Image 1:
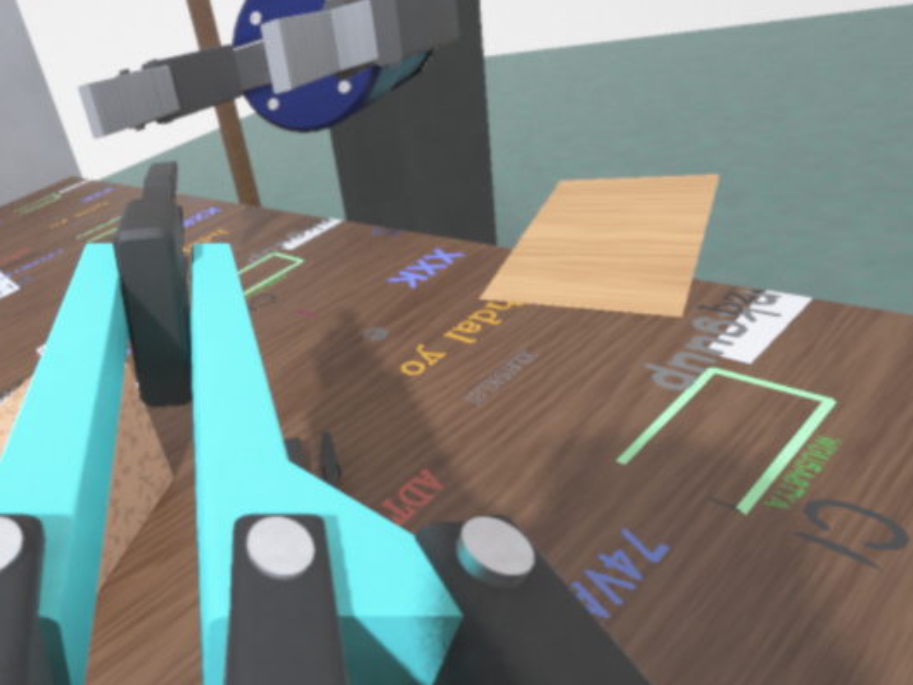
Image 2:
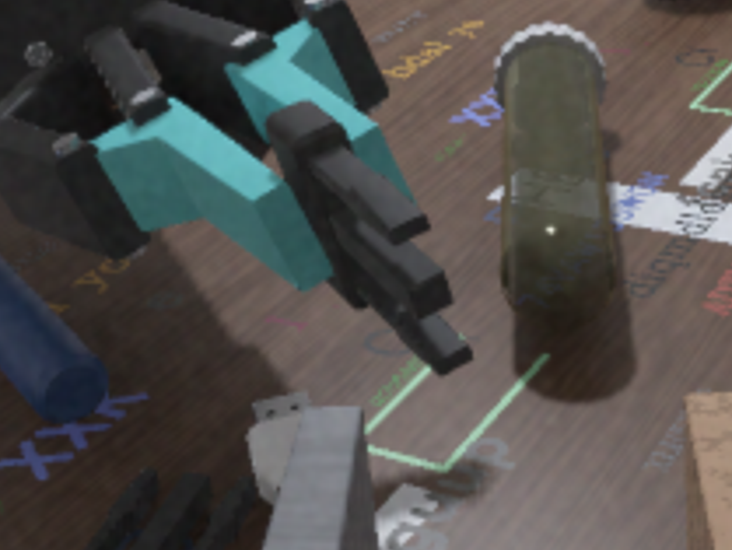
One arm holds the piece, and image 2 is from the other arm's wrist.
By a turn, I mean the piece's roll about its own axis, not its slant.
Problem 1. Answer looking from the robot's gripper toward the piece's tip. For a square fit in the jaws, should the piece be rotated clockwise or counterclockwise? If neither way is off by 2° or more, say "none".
Clockwise
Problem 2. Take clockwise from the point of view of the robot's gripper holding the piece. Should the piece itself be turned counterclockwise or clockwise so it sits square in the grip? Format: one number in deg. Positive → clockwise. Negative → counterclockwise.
+6
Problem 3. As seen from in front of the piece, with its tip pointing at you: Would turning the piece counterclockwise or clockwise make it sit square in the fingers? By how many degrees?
Counterclockwise, 6°
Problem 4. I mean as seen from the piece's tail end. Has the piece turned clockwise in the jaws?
No
